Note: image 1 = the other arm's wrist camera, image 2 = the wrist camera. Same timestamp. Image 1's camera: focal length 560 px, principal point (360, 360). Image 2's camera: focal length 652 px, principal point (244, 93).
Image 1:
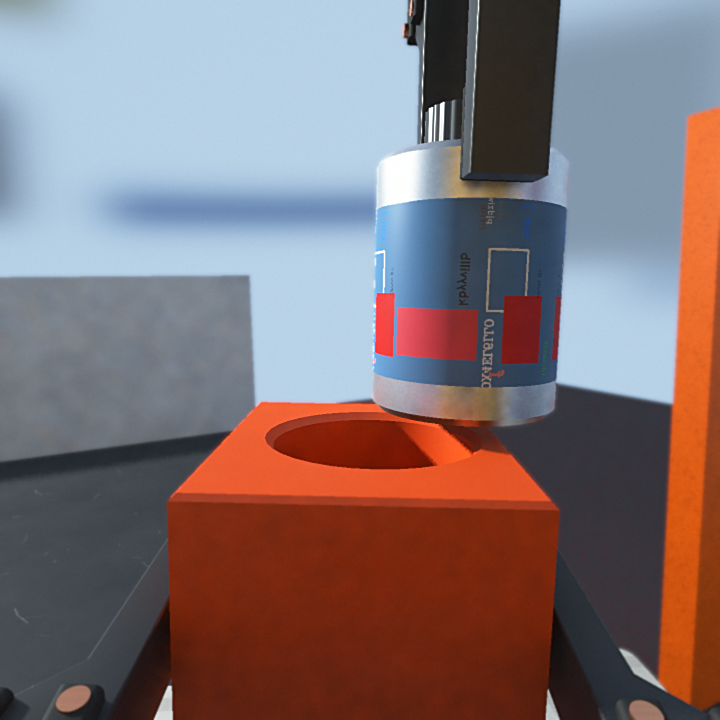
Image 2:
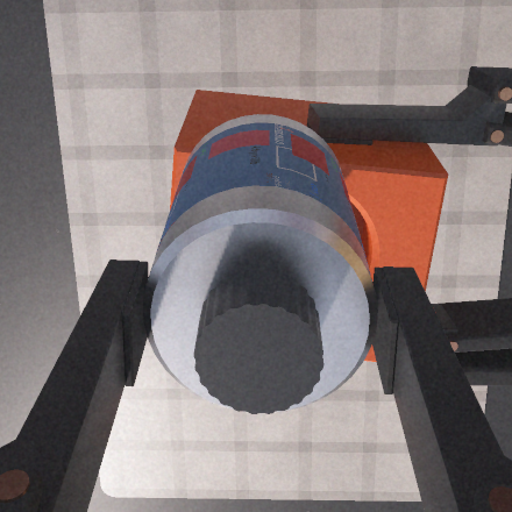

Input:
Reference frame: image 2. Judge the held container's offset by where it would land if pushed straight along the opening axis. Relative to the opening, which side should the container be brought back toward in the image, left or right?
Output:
Right
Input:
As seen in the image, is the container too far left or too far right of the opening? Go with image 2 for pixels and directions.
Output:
Too far left
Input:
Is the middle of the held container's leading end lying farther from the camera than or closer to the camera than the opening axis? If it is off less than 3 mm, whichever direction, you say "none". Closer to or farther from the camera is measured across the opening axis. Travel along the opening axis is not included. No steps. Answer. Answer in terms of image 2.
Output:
closer
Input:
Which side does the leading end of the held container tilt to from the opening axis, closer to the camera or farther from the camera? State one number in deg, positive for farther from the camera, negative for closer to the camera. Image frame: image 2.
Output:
0
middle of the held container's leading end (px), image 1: (460, 407)
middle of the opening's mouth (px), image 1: (373, 435)
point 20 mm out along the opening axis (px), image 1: (375, 357)
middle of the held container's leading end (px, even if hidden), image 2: (262, 189)
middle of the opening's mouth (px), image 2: (293, 255)
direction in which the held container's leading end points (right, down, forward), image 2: [0.04, -0.27, 0.96]
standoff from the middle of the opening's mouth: 5.2 mm
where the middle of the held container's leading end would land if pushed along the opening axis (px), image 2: (262, 182)
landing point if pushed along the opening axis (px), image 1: (459, 425)
